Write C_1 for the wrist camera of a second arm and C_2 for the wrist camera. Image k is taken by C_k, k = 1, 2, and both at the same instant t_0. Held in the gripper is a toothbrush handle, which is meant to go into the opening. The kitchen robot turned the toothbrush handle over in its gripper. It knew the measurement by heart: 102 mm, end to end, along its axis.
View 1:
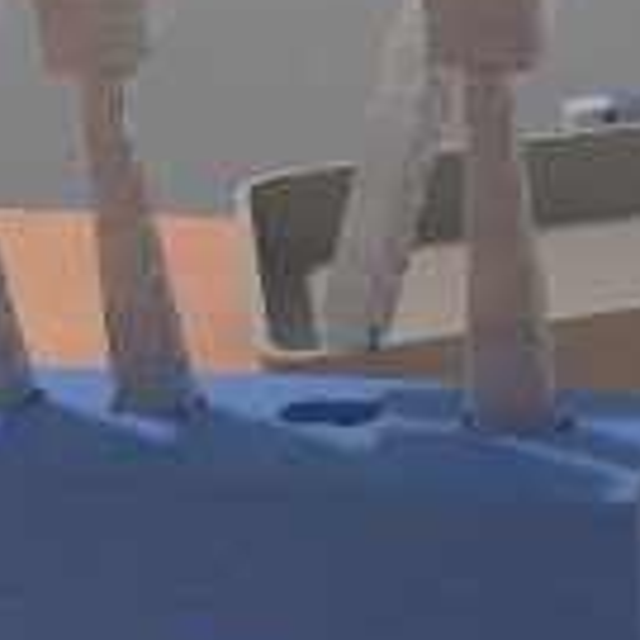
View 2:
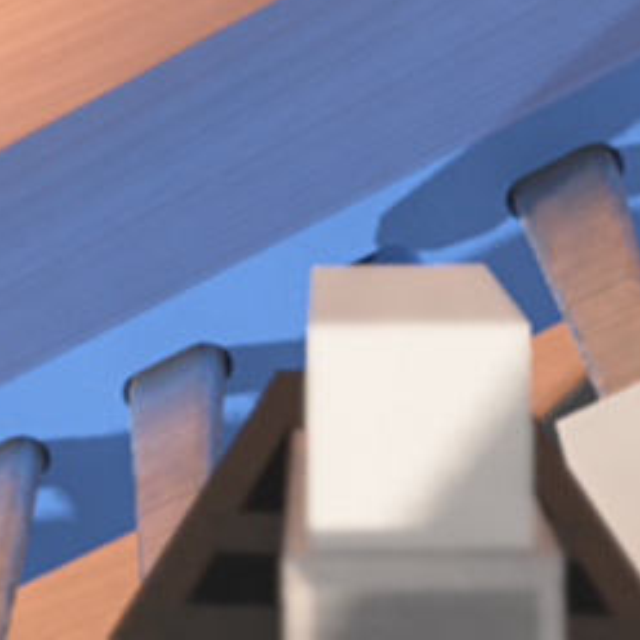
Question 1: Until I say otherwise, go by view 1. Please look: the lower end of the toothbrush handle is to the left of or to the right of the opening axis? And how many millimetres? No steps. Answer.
Right, 2.9 mm

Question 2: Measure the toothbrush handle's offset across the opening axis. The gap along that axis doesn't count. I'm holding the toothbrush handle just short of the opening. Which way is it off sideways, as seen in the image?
Right.

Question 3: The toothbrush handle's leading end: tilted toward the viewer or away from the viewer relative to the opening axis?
Toward

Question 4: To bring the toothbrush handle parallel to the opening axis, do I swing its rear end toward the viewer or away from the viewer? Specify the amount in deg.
Toward, 20 degrees

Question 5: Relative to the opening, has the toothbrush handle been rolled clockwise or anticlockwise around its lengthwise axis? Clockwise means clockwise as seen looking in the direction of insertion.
Clockwise

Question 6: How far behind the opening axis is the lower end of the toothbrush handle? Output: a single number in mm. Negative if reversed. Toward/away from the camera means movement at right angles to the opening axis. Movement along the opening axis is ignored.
2.7

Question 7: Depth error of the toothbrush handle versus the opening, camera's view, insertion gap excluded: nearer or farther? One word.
farther
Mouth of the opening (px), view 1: (330, 412)
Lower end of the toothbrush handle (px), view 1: (348, 353)
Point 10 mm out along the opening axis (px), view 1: (318, 332)
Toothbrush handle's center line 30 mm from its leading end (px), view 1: (412, 95)
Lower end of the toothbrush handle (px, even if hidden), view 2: (366, 285)
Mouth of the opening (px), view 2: (366, 283)
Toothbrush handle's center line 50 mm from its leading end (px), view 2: (383, 378)
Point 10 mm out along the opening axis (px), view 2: (376, 345)
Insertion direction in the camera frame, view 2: [-0.05, -0.44, 0.90]
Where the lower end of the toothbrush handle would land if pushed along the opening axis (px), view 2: (361, 251)
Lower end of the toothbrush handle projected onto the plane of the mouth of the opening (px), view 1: (354, 398)

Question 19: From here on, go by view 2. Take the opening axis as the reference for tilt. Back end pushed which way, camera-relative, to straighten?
Away from the camera.

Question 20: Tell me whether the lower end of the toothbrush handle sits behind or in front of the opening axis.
In front
